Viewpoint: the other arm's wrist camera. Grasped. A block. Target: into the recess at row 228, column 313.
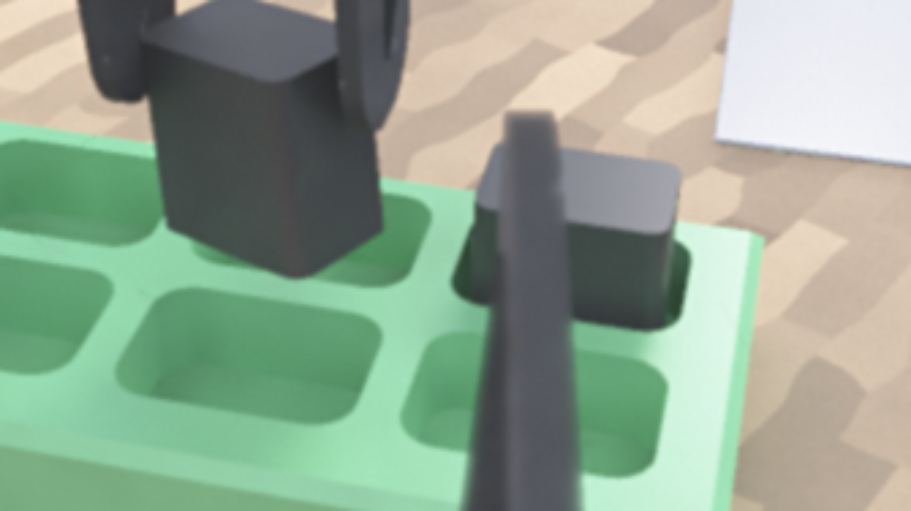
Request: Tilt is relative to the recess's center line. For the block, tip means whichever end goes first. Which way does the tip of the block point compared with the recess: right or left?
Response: Right

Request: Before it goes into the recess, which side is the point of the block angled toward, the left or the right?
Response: It's angled toward the right.

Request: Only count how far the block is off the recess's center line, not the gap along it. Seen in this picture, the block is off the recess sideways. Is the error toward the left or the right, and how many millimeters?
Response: Toward the left, 4.8 mm

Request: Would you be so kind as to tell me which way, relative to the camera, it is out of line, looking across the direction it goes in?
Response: Toward the camera

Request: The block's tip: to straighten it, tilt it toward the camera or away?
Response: Away, by 6°.

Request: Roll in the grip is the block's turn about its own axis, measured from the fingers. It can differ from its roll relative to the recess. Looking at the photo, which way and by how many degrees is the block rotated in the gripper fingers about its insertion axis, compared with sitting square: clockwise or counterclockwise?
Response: clockwise, 27°

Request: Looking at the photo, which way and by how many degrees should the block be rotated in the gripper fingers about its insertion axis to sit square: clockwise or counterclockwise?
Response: counterclockwise, 27°

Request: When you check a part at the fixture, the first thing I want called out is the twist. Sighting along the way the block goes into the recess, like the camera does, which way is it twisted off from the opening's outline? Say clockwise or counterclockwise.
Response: clockwise

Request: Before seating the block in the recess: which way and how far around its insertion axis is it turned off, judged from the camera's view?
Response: clockwise 27°
